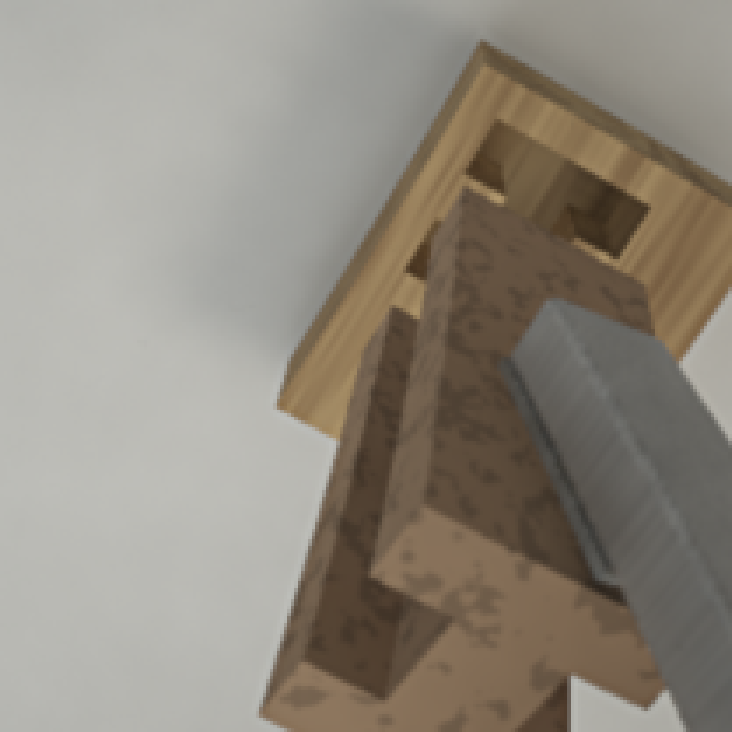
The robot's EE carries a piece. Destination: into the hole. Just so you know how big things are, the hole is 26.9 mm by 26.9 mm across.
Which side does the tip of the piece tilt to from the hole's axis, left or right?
right
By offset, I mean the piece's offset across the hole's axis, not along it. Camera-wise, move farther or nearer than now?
Farther
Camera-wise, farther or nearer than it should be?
Nearer
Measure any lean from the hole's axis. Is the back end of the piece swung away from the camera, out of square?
Yes
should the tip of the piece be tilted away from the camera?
yes
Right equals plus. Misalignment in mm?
-4.5 mm
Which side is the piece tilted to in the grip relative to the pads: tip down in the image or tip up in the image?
up
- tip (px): (502, 319)
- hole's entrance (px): (527, 239)
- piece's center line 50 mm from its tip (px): (486, 576)
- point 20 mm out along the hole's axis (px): (535, 292)
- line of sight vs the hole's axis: 21°
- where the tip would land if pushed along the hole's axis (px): (493, 215)
